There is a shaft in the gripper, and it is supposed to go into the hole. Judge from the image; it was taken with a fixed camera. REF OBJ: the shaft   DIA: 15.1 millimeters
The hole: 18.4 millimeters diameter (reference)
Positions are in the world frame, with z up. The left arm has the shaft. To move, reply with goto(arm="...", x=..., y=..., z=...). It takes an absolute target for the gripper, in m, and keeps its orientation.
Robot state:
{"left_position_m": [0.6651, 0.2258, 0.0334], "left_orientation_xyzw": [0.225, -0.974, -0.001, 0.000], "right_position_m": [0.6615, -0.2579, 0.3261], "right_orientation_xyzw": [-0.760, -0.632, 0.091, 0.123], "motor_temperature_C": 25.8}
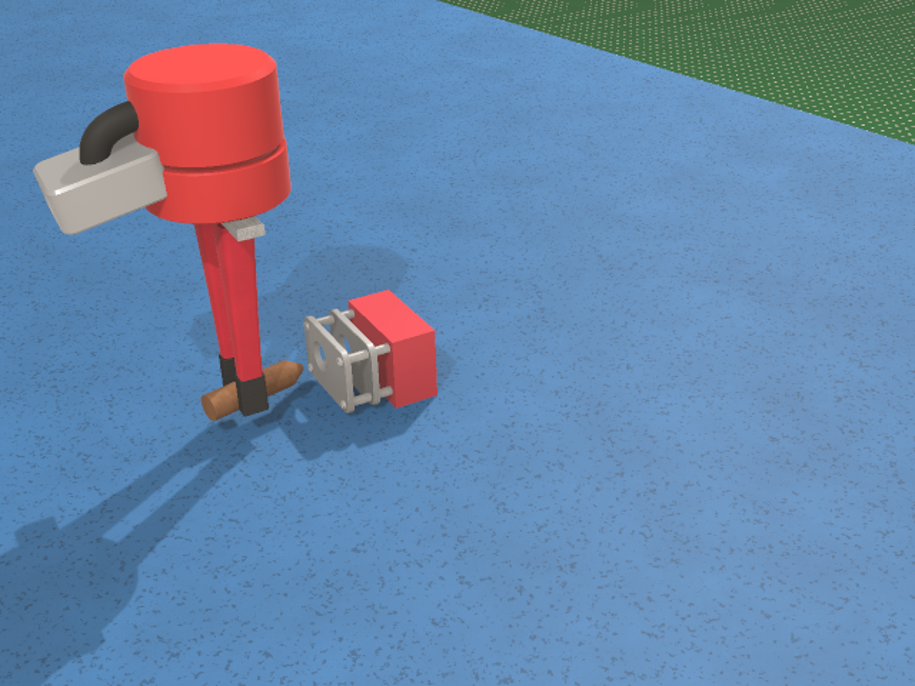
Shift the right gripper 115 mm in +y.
goto(arm="right", x=0.6615, y=-0.1429, z=0.3261)
